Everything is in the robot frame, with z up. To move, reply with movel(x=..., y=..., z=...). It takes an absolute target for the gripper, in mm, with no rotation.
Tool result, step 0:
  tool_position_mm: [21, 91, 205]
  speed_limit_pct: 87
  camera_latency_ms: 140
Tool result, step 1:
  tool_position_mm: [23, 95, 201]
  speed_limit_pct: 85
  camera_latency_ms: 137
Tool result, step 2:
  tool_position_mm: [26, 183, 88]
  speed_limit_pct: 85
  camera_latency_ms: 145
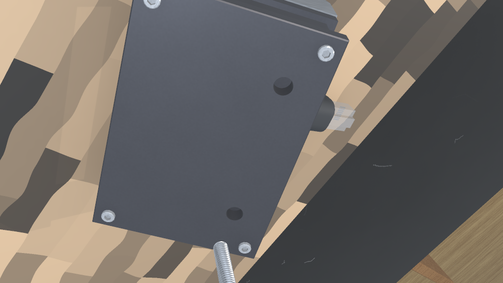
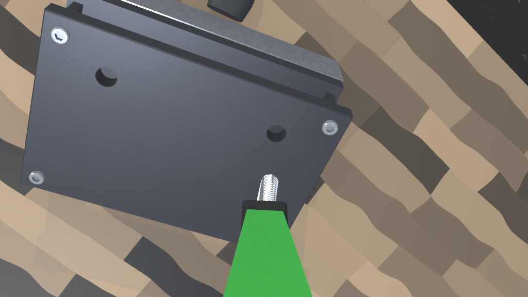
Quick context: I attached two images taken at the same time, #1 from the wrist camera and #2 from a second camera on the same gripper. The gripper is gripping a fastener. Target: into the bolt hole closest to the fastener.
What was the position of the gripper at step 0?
[21, 91, 205]

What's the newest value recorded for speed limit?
85%

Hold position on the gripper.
movel(x=26, y=183, z=88)
